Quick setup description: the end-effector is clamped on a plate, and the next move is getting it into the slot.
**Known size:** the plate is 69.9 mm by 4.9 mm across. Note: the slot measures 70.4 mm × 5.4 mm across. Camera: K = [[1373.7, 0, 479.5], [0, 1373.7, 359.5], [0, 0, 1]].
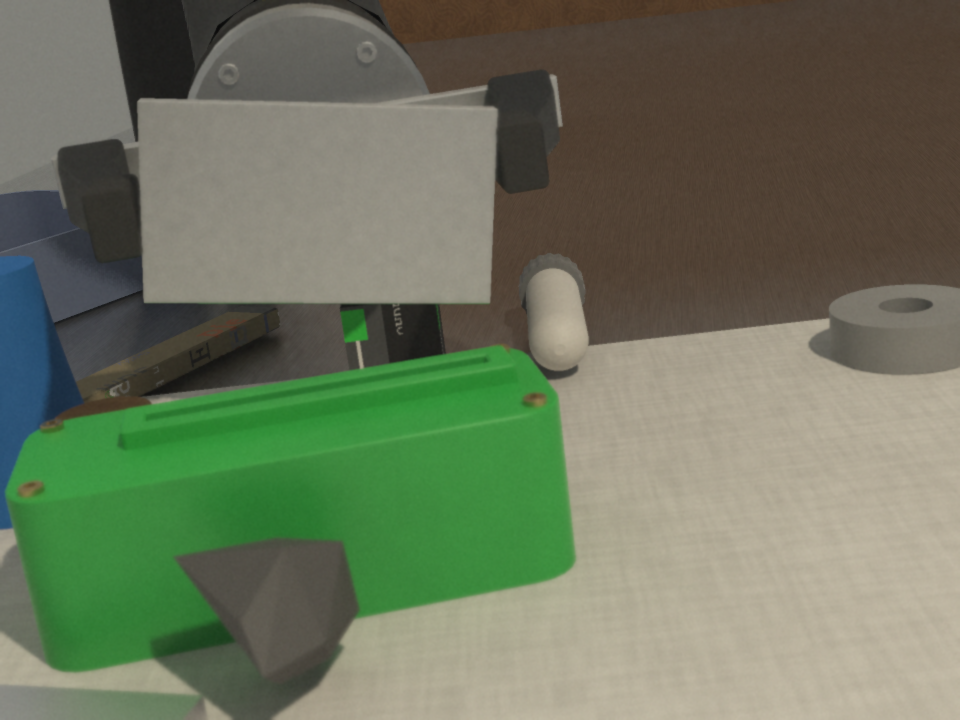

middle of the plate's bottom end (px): (319, 300)
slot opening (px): (319, 386)
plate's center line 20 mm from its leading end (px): (320, 204)
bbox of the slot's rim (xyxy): [144, 353, 489, 420]
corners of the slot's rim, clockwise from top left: (146, 411), (484, 353), (489, 361), (144, 420)
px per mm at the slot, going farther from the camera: 1.5
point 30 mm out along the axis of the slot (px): (296, 244)
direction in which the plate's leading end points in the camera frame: [-0.04, 0.96, 0.28]
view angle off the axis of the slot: 72°
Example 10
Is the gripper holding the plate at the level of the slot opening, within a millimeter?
no
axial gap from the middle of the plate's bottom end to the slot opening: 16.3 mm
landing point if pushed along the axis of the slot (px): (331, 375)
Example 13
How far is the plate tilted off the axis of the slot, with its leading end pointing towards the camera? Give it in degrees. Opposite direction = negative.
0
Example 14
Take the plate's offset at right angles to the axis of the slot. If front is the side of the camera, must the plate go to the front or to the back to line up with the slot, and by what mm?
To the front, 5.7 mm.
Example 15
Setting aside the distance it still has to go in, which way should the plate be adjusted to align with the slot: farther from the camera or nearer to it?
Nearer
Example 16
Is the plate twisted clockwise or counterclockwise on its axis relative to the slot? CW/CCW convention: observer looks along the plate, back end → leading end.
clockwise
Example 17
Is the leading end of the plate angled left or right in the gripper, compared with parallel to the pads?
left
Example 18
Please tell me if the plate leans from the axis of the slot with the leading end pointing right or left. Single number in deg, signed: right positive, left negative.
-9
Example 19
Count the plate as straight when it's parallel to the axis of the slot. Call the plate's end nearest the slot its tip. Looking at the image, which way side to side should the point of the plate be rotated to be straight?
Right
